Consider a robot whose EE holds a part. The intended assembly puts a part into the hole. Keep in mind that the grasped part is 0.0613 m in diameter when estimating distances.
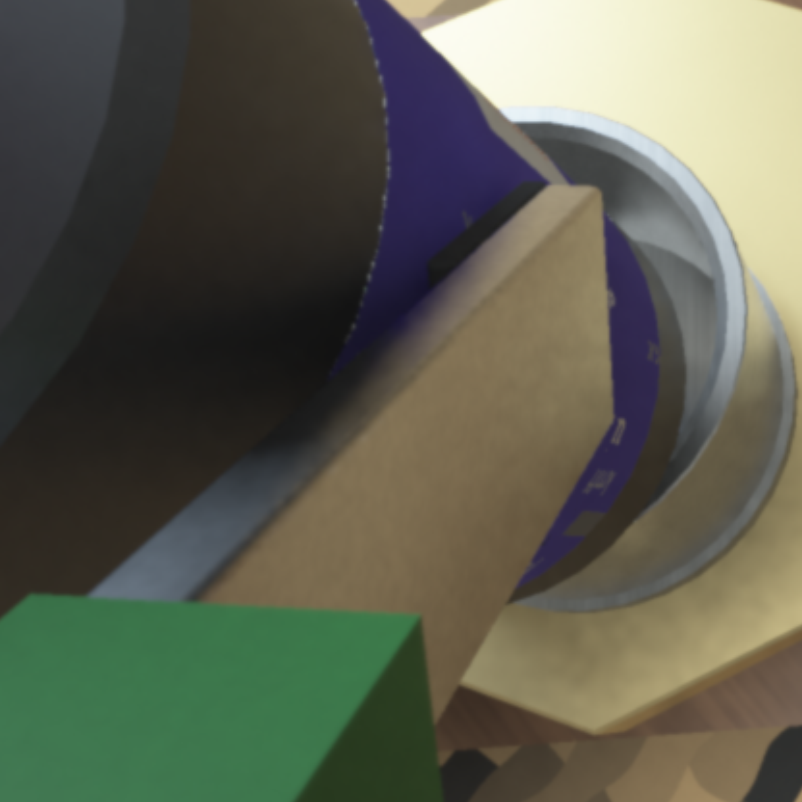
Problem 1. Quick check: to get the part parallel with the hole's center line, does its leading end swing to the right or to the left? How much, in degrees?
left, 1°
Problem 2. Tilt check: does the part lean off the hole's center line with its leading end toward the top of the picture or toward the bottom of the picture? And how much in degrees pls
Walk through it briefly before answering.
Leading end at (478, 389)
50 mm back along its center line: (298, 327)
If it were straight, that would be at (315, 281)
The difference has a component of 45.8 px toward the bottom of the picture
At about 9.21 px/mm, that's 45.8 / 9.21 = 5.0 mm
Its tail end leans asin(5.0 / 50) = 6° that way, so its leading end points toward the top of the picture
=> up, 6°
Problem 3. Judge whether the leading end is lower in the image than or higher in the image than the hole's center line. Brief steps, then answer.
Leading end at (478, 389), hole at (503, 324)
Gap along the axis ≈ 10.9 mm
Pushed straight in, it lands at (502, 405)
Its miss has a component of 82.0 px toward the bottom of the picture
Scale that way ≈ 6.35 px/mm
Offset = 82.0 / 6.35 = 12.9 mm
=> lower
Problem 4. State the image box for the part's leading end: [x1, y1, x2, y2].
[282, 199, 674, 594]
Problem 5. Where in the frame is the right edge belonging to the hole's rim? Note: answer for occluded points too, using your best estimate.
(714, 323)
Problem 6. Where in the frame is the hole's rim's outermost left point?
(293, 324)
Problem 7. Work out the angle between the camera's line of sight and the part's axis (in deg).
22°
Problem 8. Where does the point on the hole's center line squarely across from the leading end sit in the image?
(479, 303)
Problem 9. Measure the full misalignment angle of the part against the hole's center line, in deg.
6°
